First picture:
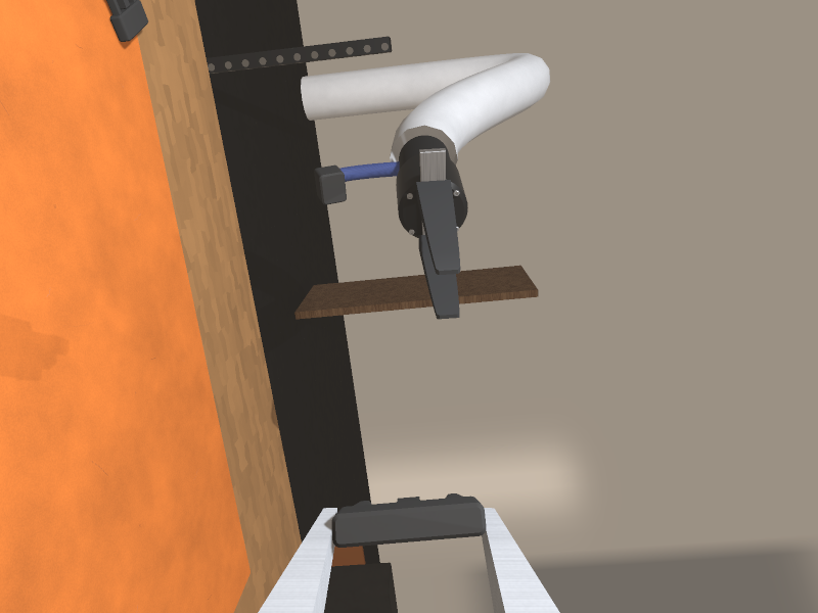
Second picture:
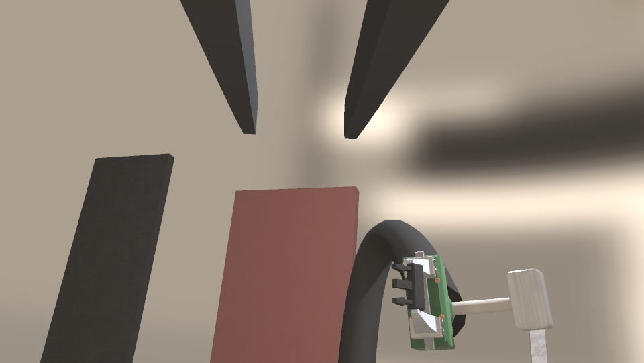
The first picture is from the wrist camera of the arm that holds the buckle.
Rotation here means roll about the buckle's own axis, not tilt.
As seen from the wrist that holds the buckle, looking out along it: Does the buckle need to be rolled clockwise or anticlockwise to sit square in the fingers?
clockwise

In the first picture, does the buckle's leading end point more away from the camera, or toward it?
away
